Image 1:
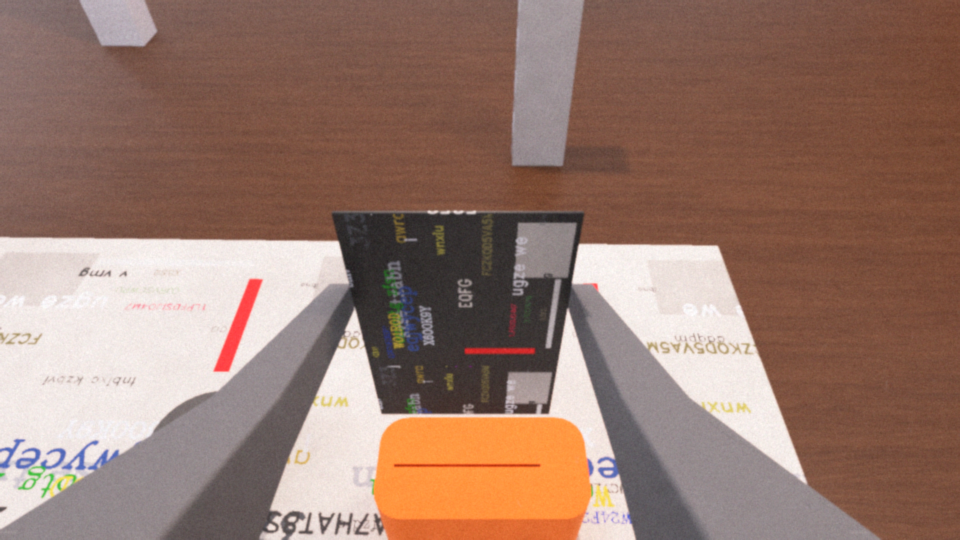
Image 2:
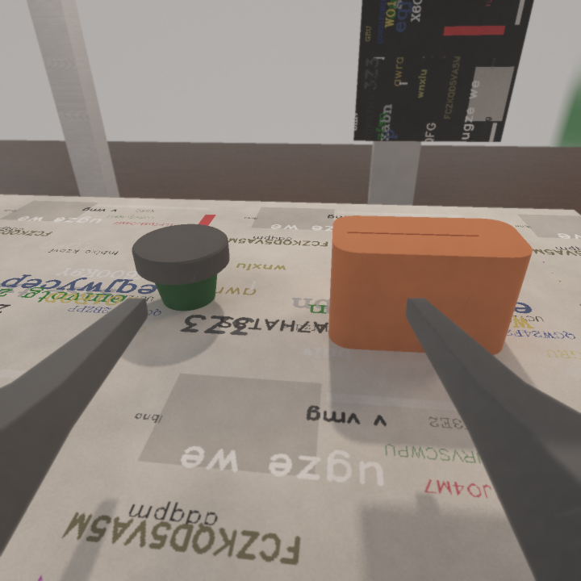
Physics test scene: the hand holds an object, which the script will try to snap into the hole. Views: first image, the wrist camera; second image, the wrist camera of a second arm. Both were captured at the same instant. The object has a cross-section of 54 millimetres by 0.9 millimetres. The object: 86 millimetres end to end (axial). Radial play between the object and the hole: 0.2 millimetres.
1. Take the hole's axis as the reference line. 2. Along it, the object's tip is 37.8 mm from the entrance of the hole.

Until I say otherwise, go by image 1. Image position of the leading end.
(465, 413)
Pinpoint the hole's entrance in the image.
(467, 465)
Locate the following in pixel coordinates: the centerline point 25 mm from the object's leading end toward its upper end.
(463, 370)
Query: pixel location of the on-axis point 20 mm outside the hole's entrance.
(466, 440)
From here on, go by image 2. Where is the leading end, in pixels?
(425, 141)
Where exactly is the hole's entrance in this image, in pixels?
(412, 234)
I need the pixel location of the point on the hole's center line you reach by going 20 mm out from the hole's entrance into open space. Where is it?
(419, 187)
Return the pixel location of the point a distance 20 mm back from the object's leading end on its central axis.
(434, 82)
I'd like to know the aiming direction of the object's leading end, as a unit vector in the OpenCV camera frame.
[0.01, 0.85, 0.52]
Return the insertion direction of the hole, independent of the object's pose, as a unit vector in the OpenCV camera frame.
[0.01, 0.85, 0.52]
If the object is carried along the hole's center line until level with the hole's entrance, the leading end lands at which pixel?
(412, 234)
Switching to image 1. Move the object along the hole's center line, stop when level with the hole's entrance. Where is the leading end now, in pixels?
(467, 465)
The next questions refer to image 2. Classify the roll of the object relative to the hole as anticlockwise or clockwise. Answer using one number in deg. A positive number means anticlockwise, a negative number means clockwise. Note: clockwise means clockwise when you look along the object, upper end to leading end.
0
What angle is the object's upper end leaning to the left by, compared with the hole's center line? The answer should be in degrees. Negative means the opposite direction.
0
